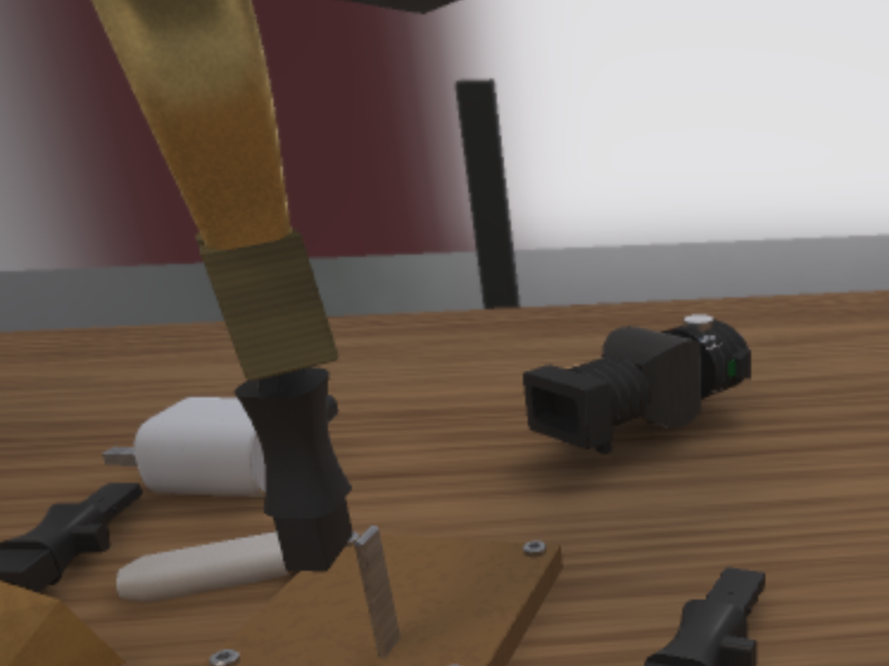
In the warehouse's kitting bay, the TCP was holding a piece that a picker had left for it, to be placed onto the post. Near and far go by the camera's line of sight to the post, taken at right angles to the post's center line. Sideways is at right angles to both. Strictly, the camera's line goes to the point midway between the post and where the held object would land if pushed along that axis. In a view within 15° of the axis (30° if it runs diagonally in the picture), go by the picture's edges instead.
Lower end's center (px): (320, 552)
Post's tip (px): (366, 533)
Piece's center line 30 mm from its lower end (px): (289, 413)
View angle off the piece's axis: 62 degrees
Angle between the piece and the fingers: 8 degrees
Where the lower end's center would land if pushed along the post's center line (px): (323, 565)
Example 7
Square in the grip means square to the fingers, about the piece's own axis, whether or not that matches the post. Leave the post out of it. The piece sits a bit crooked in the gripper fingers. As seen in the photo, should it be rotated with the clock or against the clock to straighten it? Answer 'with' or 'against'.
against
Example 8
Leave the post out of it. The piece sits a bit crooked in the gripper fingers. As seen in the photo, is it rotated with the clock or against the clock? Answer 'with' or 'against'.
with
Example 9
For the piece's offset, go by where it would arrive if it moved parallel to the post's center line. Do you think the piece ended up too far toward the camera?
Yes
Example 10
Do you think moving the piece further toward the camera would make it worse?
Yes
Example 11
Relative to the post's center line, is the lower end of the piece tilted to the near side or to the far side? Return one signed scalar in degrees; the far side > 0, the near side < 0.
2
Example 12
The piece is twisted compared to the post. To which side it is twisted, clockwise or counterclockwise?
Counterclockwise
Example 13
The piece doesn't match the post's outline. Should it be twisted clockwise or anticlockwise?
clockwise
